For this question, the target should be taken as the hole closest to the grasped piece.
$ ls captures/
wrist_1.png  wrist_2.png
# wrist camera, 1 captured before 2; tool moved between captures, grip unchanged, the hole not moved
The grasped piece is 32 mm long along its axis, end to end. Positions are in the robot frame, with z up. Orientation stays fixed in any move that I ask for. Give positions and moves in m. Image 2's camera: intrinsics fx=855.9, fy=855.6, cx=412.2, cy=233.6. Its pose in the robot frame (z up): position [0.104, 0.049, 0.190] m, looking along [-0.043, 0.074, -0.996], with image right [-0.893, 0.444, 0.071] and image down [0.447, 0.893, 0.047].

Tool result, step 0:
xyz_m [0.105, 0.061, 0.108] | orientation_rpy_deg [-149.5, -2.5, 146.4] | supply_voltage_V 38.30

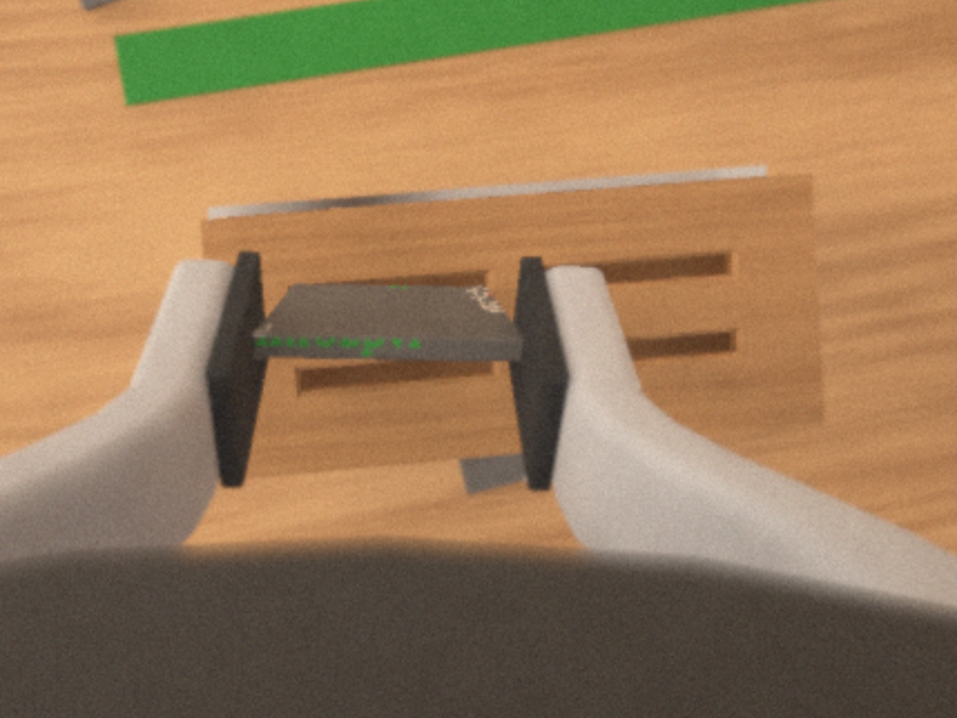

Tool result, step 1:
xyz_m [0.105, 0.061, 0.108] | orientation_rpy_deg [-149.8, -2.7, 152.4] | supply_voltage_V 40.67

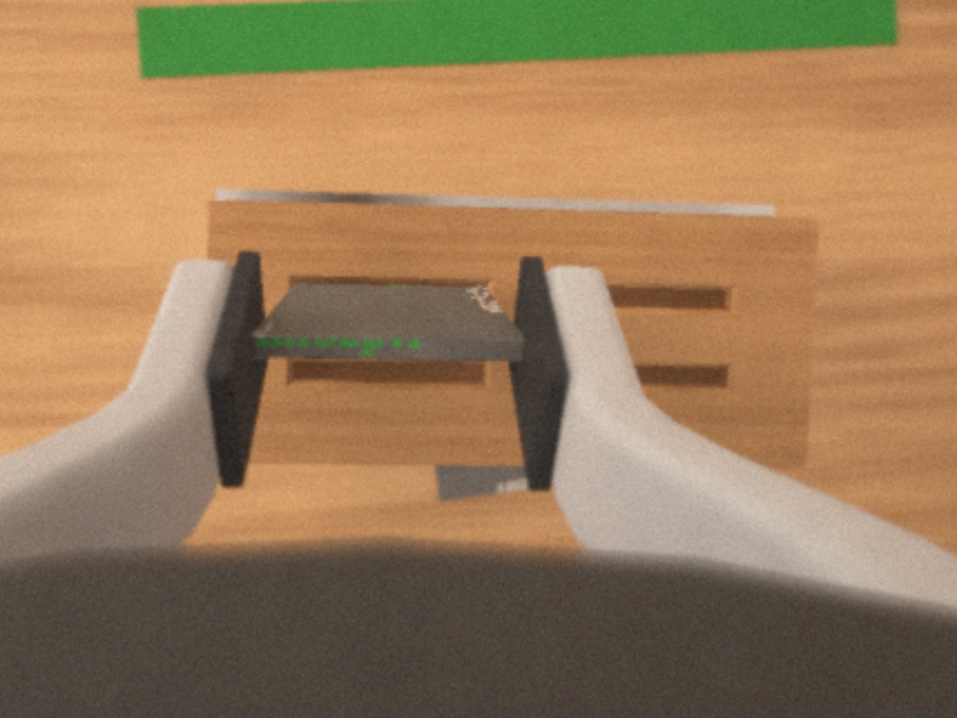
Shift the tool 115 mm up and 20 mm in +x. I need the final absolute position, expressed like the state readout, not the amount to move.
[0.125, 0.061, 0.223]

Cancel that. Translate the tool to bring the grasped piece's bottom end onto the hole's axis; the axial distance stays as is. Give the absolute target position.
[0.105, 0.061, 0.108]
